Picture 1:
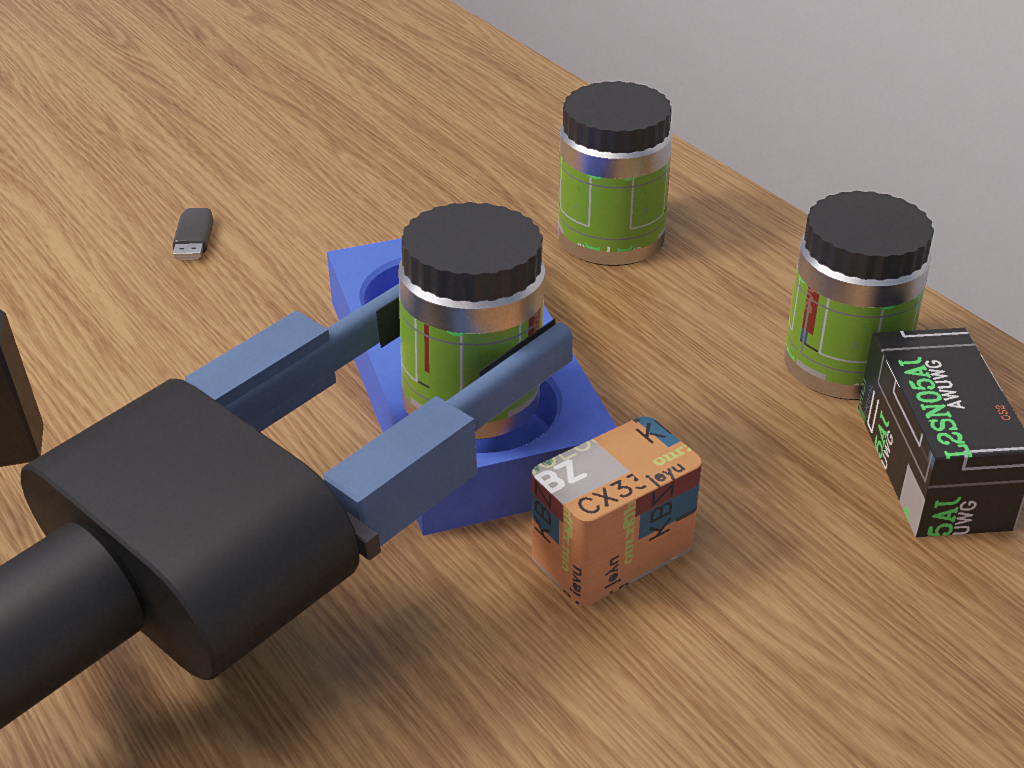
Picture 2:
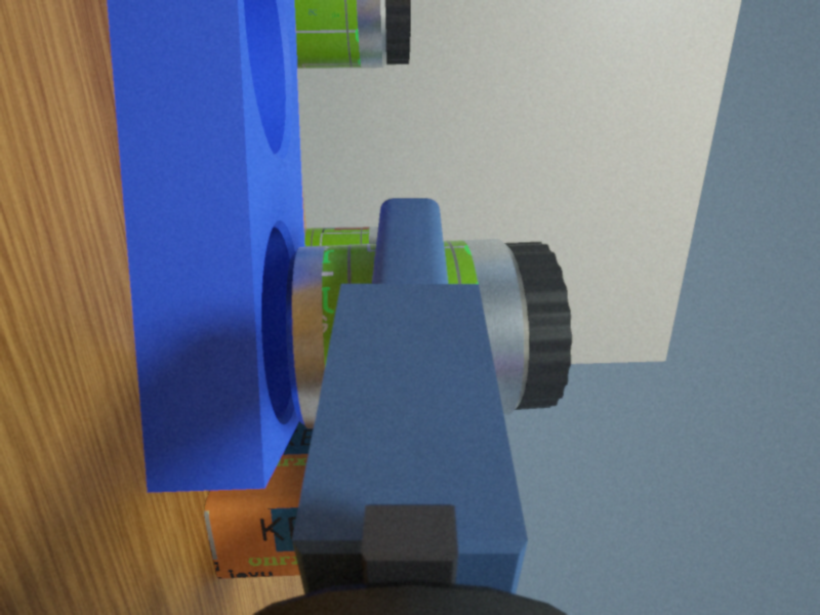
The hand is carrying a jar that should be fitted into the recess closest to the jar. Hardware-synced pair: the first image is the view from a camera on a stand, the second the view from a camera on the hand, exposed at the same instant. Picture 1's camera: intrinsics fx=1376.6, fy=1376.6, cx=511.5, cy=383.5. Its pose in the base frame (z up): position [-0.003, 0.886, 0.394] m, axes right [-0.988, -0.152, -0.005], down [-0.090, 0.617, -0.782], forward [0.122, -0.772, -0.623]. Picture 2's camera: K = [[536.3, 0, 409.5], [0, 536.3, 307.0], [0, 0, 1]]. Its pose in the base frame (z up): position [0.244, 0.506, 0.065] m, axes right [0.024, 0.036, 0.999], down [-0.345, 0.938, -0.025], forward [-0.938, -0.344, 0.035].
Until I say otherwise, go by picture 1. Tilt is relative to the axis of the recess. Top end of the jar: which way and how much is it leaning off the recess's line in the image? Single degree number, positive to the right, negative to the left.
2°

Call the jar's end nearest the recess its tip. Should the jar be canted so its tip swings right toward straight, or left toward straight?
Right

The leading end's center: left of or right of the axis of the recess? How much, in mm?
5.6 mm left

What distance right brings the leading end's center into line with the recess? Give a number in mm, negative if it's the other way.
5.6

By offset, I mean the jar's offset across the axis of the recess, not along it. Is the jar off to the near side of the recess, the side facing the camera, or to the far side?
near
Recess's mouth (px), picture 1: (484, 401)
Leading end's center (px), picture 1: (470, 399)
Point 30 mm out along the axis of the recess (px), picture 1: (482, 343)
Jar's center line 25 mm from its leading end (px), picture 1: (471, 350)
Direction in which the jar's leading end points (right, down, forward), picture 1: [-0.03, 0.80, 0.60]
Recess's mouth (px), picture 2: (285, 322)
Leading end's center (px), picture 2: (299, 337)
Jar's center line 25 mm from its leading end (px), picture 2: (379, 332)
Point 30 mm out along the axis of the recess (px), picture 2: (378, 319)
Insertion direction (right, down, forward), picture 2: [-1.00, 0.02, -0.04]
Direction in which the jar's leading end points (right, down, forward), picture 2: [-1.00, 0.05, -0.07]
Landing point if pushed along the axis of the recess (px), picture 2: (282, 337)
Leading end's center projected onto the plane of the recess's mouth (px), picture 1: (471, 410)

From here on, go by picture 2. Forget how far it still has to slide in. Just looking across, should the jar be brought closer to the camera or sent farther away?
farther away

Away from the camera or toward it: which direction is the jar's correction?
Away from the camera.
